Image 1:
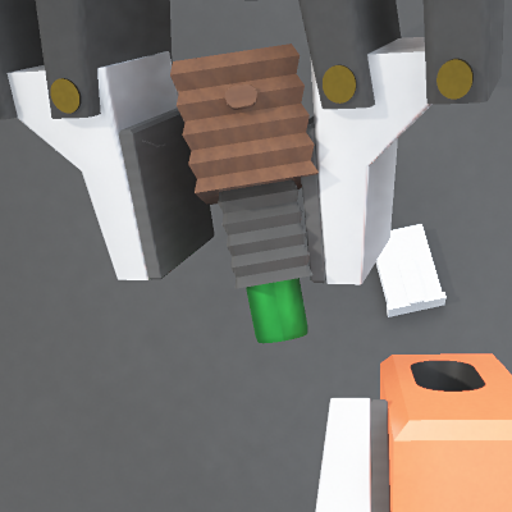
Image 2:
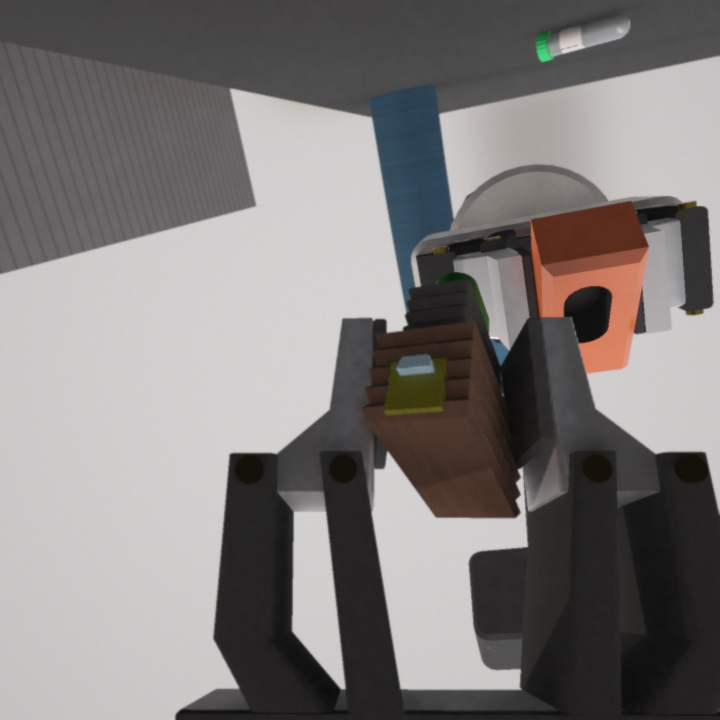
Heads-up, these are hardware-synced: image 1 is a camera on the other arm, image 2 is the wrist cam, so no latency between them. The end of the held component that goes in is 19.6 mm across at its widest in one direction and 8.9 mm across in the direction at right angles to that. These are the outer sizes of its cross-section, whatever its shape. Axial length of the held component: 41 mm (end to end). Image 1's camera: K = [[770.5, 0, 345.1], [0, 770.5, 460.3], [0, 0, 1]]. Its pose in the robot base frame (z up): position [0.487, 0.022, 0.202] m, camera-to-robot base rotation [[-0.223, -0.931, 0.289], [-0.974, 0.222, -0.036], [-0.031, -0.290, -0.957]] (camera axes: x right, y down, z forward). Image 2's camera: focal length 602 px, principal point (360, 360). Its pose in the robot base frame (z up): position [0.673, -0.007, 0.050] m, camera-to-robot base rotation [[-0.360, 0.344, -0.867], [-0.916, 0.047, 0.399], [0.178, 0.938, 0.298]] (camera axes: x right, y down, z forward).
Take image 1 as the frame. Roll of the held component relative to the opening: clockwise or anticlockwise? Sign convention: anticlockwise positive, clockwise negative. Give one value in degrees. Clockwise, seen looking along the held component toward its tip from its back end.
7.8
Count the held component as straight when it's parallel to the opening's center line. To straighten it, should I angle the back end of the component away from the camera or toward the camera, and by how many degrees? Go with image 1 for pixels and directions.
Toward the camera, 2.1 degrees
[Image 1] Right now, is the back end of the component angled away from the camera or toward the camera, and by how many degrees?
Away from the camera, 2.1 degrees
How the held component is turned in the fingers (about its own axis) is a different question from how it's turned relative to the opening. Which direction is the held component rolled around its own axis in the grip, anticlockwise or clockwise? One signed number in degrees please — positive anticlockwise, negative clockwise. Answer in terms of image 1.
21.6
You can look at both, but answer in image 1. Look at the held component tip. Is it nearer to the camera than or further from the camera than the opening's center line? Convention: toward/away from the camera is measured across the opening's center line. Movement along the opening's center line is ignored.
Further
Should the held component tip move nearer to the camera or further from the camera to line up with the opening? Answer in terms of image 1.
Nearer
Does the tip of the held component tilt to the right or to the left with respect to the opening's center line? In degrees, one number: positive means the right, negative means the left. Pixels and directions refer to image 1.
8.8
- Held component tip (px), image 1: (281, 334)
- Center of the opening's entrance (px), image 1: (446, 374)
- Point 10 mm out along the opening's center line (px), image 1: (448, 309)
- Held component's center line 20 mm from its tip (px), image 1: (259, 214)
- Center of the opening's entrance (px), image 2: (586, 316)
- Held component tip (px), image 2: (463, 302)
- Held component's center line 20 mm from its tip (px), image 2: (456, 379)
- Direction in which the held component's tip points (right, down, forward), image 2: [0.16, -0.81, 0.57]
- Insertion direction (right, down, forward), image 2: [0.00, -0.82, 0.58]
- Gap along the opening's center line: 4 mm
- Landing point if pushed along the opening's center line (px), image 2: (461, 289)
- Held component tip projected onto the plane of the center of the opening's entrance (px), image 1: (282, 354)
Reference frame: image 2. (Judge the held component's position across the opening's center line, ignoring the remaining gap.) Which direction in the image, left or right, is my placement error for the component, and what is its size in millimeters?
Left, 25 mm
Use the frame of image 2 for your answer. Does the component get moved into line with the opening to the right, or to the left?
right
